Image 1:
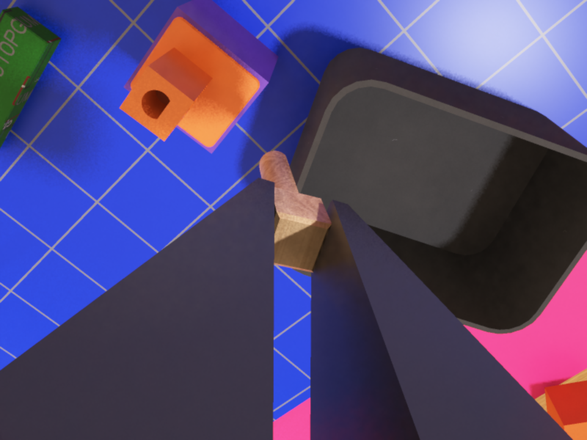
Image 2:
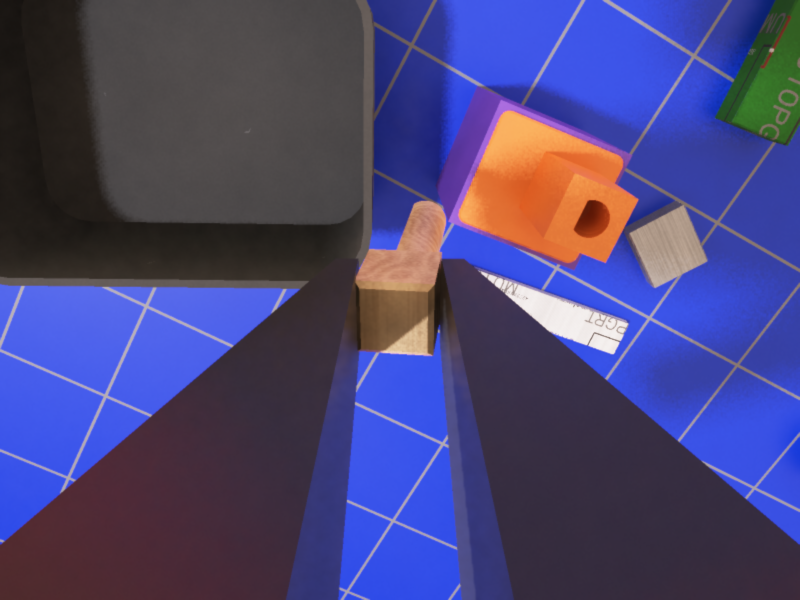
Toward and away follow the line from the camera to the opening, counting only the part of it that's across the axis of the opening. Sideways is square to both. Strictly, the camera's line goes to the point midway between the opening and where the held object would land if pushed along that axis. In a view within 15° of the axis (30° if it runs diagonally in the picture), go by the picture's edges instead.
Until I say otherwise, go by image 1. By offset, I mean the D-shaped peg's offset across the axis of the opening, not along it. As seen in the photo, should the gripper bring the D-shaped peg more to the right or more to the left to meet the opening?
It should bring it more to the left.

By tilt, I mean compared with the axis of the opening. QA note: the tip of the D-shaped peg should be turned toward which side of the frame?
Right

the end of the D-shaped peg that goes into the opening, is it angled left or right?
left

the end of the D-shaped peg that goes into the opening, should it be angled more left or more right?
right

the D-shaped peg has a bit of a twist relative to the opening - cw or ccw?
ccw

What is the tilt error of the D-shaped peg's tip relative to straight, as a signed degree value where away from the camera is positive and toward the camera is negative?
+6°

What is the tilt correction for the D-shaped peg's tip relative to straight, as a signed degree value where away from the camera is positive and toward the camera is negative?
-6°

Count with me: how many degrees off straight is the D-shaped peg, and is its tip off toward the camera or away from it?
6 degrees, away from the camera.
